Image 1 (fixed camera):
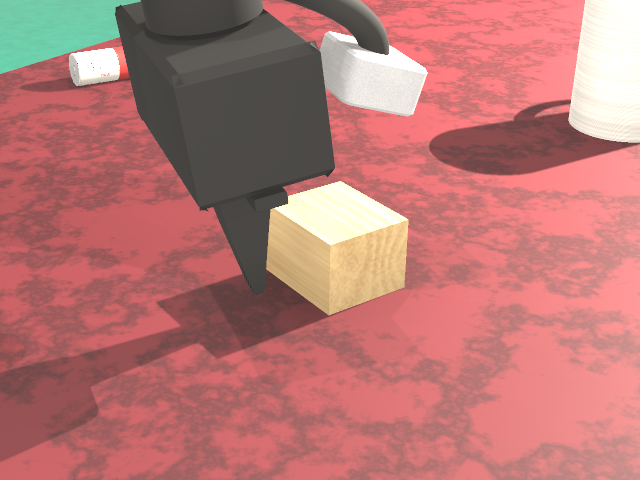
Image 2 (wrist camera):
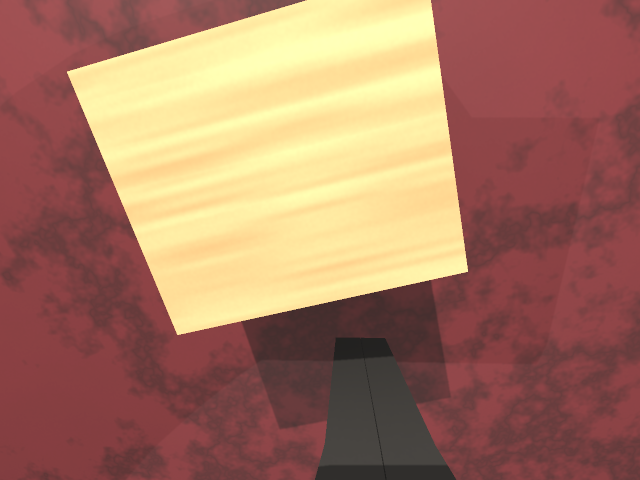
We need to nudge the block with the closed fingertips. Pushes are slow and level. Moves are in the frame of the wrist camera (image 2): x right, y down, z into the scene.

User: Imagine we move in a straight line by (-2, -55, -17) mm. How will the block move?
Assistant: It slides, and turns counterclockwise by about 25° (seen from above).

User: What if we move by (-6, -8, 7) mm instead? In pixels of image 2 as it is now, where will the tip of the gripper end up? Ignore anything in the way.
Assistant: (338, 308)
